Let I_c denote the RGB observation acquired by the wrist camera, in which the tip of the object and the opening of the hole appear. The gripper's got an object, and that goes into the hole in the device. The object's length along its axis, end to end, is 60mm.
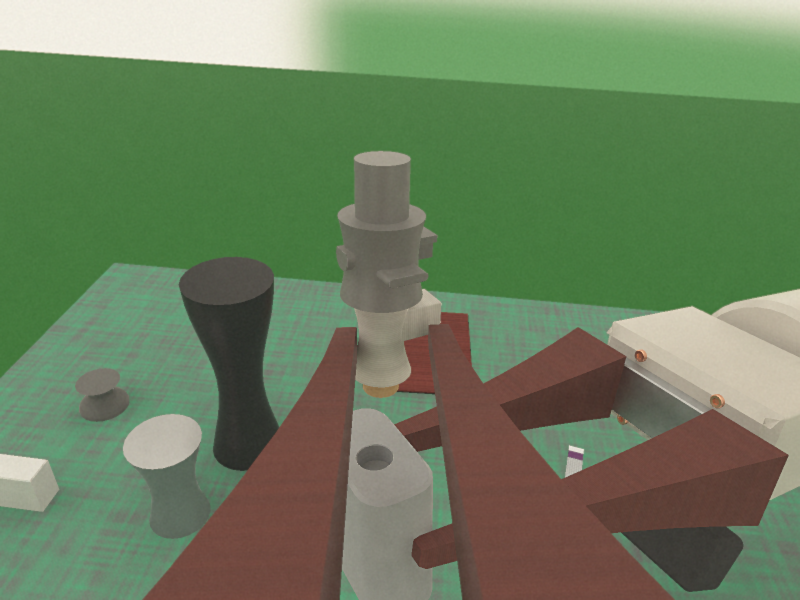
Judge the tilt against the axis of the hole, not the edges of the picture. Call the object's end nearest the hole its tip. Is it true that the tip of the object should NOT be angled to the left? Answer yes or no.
yes
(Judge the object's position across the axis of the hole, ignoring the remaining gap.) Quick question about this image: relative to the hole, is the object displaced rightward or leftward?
It's displaced rightward.
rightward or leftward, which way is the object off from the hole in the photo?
rightward
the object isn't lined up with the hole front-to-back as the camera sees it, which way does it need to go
forward, toward the camera
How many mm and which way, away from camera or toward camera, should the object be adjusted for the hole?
4.6 mm toward the camera.
